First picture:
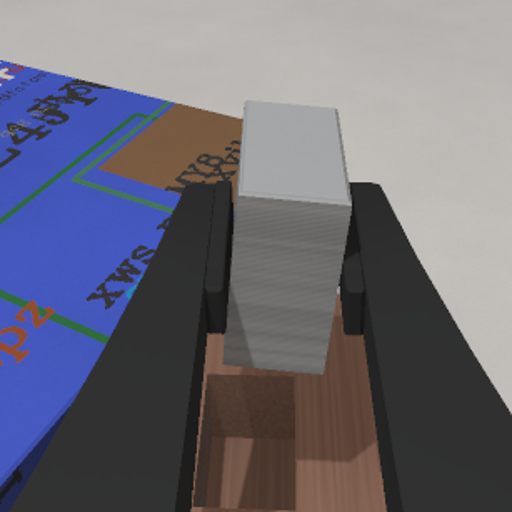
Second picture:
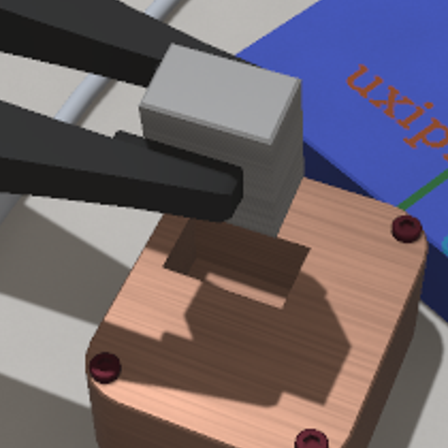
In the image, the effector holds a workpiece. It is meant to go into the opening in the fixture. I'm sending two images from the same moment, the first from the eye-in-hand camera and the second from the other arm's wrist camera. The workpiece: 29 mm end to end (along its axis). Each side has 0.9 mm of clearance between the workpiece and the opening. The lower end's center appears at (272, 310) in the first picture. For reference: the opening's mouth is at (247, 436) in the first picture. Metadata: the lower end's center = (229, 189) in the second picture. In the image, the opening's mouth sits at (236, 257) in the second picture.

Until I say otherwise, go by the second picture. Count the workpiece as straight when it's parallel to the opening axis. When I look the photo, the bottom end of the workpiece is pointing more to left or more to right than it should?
right
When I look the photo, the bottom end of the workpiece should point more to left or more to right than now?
left
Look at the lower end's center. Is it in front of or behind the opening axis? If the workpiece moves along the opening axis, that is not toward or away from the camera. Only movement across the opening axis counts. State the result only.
In front
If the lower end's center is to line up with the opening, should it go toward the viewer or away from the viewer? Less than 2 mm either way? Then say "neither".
Away
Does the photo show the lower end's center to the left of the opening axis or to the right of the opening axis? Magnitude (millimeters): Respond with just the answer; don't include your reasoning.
1.2 mm left
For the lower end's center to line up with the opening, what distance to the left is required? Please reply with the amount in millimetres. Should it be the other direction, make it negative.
-1.2
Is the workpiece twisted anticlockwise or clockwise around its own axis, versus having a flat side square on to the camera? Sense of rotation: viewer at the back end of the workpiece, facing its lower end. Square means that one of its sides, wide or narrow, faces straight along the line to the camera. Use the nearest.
Clockwise
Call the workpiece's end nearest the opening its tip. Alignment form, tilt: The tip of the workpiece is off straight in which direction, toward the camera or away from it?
The tip is off straight by 6° away from the camera.
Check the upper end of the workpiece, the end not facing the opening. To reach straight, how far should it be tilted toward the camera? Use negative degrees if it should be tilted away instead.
-6°
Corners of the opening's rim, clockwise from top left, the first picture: (207, 374), (294, 376), (296, 511), (192, 506)
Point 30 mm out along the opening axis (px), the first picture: (240, 292)
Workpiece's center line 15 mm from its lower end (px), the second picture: (224, 140)
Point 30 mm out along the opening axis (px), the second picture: (235, 155)
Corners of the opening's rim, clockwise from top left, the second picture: (194, 209), (311, 247), (281, 308), (161, 267)
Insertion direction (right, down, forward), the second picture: [0.06, 0.64, 0.76]
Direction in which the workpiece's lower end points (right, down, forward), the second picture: [0.11, 0.56, 0.82]
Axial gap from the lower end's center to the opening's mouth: 26.0 mm
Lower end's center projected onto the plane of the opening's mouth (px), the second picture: (230, 276)
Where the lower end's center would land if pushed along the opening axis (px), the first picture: (275, 433)
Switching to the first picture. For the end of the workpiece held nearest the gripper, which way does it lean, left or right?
right
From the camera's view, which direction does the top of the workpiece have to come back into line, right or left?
Left
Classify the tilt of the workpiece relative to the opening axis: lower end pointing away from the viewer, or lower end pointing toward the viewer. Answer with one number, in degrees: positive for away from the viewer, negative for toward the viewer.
1
